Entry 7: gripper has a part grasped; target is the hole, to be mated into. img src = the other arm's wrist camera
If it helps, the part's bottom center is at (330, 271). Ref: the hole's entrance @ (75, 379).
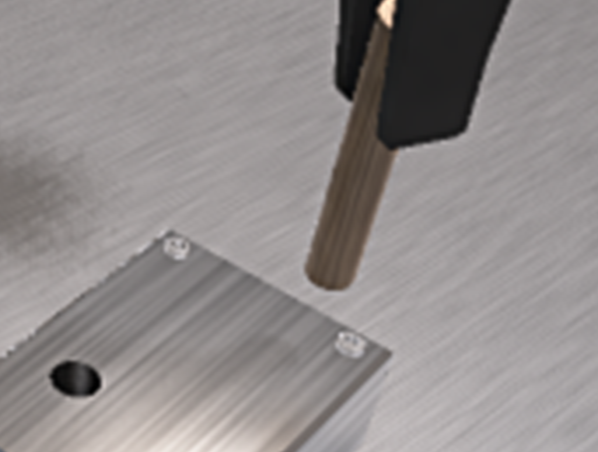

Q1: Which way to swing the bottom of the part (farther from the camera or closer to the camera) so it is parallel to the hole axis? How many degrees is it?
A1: Closer, 11°
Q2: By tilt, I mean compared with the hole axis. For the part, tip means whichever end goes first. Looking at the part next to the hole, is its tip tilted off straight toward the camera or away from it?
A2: Its tip is tilted off away from the camera.
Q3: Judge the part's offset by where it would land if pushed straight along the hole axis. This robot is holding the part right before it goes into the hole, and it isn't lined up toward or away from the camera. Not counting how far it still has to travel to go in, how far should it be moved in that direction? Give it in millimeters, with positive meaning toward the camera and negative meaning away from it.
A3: +20.7 mm
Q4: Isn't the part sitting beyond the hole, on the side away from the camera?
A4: Yes
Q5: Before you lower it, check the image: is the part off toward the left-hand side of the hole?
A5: No
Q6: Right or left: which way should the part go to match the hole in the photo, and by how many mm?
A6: Left, 34.4 mm
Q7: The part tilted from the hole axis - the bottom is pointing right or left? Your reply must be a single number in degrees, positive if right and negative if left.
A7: 0
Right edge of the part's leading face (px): (355, 277)
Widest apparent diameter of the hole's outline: 53 px
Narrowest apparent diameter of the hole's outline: 36 px
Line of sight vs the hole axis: 46°
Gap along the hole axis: 17.1 mm
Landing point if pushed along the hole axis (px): (306, 349)
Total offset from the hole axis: 40.2 mm
